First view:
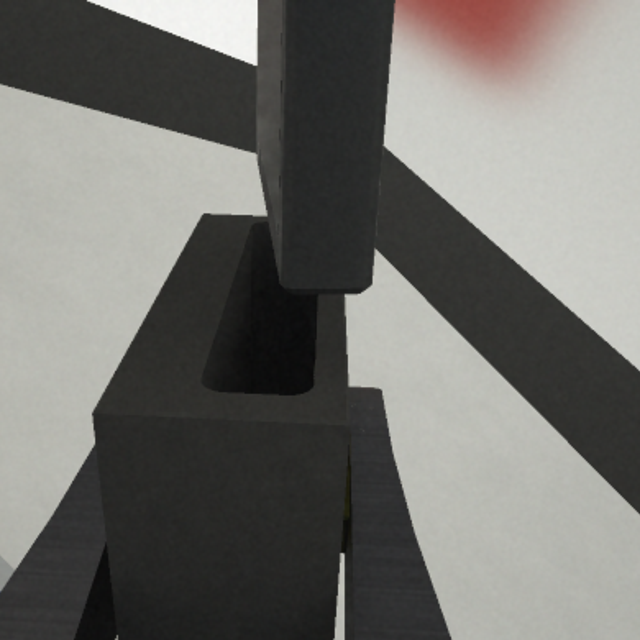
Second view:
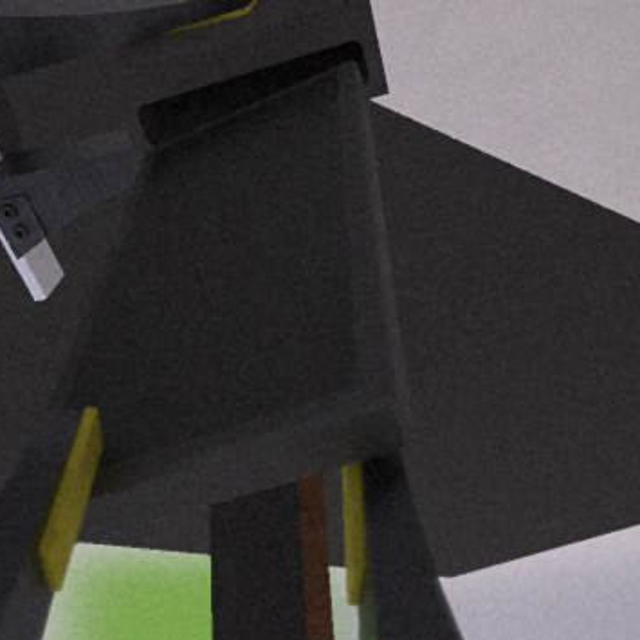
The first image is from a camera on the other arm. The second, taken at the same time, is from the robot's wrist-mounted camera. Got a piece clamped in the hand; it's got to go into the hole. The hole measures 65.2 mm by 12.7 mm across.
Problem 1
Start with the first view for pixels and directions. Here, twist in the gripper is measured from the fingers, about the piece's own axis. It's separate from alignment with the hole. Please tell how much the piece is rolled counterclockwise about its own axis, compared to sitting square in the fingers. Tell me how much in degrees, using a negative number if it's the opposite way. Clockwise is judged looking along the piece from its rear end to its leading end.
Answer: 26
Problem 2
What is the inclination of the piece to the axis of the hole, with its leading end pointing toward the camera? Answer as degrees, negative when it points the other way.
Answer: 0
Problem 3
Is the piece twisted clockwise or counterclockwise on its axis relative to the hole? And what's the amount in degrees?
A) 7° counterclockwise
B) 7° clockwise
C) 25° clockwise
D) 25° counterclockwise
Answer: A
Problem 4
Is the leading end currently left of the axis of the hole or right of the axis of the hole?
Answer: right
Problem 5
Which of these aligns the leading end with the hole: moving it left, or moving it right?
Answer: left
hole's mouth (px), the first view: (275, 285)
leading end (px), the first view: (300, 213)
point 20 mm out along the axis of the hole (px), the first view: (277, 144)
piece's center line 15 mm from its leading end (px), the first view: (303, 99)
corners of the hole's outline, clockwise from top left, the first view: (252, 221), (321, 224), (313, 396), (196, 391)
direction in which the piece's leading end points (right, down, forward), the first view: [-0.02, 0.88, 0.48]
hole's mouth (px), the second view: (250, 96)
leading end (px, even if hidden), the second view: (252, 122)
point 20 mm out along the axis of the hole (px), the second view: (246, 123)
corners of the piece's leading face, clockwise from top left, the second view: (149, 153), (352, 62), (362, 89), (162, 176)
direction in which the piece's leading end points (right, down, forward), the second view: [0.04, -0.65, 0.76]
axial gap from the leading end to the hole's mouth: 10.8 mm
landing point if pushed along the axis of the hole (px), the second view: (254, 107)
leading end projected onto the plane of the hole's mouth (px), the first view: (297, 286)
